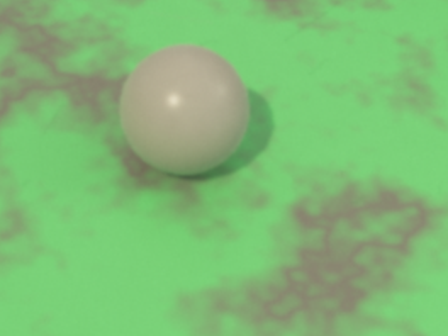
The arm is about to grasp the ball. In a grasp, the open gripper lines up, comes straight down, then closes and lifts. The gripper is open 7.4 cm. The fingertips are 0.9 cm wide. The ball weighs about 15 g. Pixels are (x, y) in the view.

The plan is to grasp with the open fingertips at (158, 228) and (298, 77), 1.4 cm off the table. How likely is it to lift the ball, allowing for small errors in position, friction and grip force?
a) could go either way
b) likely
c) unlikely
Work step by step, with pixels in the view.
Way in: clear.
The fingers overlap it by 1.7 cm from their tips.
They only catch its edge, so the first finger pushes it aside.
Answer: c
